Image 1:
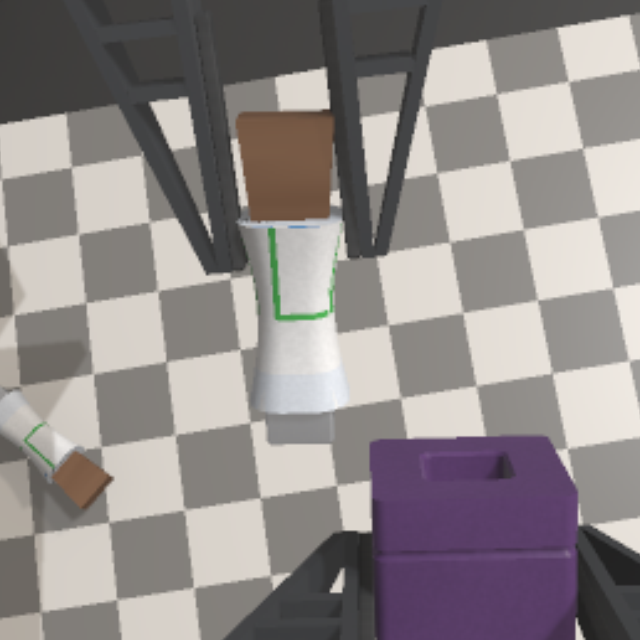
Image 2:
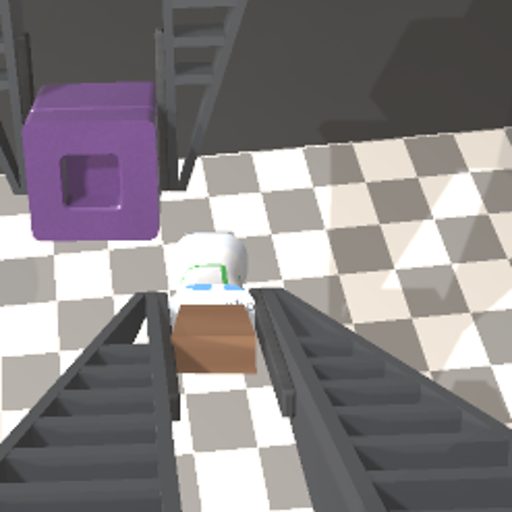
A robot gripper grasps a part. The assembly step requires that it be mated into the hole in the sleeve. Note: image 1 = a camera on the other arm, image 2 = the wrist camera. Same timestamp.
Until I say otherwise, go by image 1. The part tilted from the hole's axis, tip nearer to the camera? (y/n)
no
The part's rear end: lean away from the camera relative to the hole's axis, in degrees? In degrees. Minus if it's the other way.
-10
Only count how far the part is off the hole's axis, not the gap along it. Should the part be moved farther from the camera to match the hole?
No
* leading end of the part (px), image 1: [302, 430]
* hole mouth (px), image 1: [466, 465]
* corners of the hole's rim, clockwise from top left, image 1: [422, 453], [502, 451], [513, 477], [427, 480]
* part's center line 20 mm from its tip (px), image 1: [295, 299]
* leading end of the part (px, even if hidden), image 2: [209, 253]
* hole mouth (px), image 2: [91, 182]
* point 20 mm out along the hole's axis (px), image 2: [80, 230]
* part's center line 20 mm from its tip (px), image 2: [211, 291]
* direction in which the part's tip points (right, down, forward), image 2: [0.10, -0.24, 0.96]
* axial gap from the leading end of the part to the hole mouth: 0.9 mm
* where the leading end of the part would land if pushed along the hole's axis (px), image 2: [209, 251]
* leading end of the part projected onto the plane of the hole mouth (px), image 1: [302, 436]
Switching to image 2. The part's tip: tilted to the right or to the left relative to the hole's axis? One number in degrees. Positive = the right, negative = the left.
1
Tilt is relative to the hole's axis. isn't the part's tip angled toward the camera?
no
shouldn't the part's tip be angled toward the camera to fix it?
yes
